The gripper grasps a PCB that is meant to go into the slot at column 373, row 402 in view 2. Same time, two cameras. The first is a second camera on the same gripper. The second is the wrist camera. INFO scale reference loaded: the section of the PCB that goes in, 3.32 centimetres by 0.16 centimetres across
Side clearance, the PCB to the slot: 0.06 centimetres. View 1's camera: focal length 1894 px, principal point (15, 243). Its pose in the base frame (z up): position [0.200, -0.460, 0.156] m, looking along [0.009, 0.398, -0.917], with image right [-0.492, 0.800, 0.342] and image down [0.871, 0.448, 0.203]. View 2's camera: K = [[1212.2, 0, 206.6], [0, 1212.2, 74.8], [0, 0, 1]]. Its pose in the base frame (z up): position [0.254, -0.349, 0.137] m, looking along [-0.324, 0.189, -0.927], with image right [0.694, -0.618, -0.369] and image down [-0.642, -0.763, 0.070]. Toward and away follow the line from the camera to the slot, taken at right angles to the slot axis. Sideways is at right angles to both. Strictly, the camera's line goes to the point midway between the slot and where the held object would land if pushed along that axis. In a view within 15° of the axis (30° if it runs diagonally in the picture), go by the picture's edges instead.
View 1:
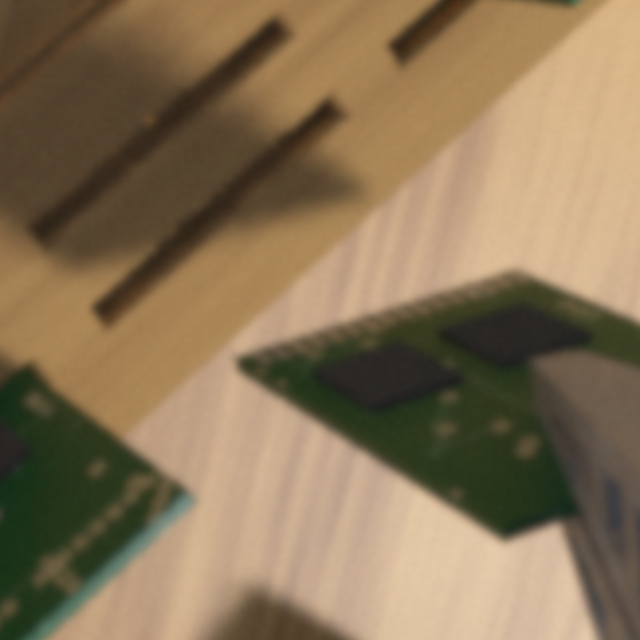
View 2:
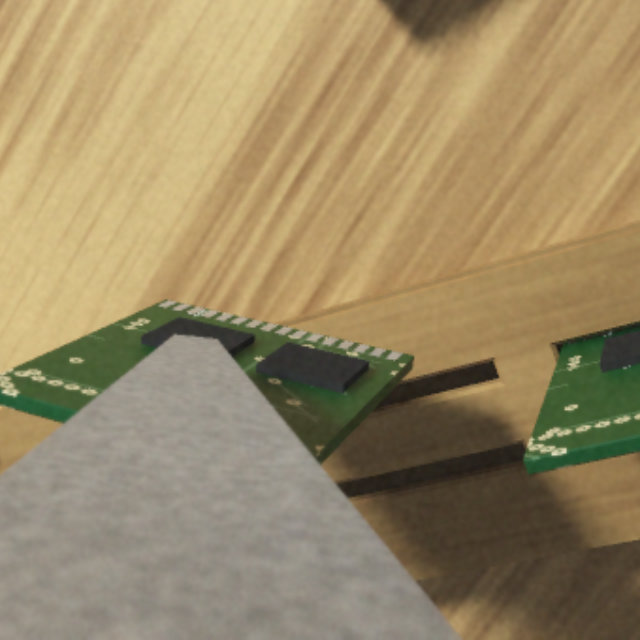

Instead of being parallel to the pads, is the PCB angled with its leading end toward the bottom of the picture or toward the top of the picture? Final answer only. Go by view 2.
Down
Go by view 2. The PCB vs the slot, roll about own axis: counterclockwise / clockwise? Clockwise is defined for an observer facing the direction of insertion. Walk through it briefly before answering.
Across its leading end, its midline runs from (283, 338) to (285, 326)
Matched to the slot, that would run from (286, 338) to (282, 326)
So it's rolled about 27° clockwise
=> Clockwise
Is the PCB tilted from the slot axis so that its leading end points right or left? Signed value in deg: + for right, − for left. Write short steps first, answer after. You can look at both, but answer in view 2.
Leading end at (284, 332)
10 mm back along its center line: (257, 350)
If it were straight, that would be at (258, 354)
The difference has a component of 1.4 px left
At about 8.05 px/mm, that's 1.4 / 8.05 = 0.2 mm
Its rear end leans asin(0.2 / 10) = 1° that way, so its leading end points right
=> 1
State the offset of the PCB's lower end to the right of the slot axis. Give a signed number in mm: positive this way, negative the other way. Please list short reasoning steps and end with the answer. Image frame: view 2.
Leading end at (284, 332), slot at (373, 402)
Gap along the axis ≈ 13.3 mm
Pushed straight in, it lands at (314, 306)
Its miss has a component of 60.2 px left
Scale that way ≈ 7.23 px/mm
Offset = 60.2 / 7.23 = 8.3 mm
=> -8.3
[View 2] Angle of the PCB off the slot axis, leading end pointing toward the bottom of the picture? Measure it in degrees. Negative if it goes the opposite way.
3
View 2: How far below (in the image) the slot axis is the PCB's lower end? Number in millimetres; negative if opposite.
-12.3
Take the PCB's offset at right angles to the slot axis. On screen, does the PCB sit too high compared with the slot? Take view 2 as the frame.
Yes
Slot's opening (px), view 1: (219, 209)
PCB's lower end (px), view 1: (378, 317)
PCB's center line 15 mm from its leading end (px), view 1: (464, 362)
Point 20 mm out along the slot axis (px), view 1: (312, 249)
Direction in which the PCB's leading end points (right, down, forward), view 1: [-0.37, -0.25, 0.90]
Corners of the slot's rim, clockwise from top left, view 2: (257, 420), (492, 362), (500, 382), (263, 440)
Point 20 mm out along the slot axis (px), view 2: (333, 456)
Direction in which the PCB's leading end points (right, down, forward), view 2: [0.38, -0.02, 0.92]
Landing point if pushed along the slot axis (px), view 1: (314, 288)
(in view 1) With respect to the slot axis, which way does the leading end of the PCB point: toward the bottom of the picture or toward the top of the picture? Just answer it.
Up
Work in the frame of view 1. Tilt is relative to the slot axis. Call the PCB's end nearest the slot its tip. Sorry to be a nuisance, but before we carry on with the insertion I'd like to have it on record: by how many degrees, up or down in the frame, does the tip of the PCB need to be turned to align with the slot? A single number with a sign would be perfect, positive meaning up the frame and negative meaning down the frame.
-2°
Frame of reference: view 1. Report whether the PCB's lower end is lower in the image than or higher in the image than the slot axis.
Lower
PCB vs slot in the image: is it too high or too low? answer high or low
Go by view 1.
low
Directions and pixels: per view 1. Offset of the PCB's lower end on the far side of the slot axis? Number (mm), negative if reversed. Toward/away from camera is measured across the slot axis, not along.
14.5
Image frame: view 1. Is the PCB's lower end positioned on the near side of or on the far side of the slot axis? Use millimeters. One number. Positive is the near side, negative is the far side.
-14.5
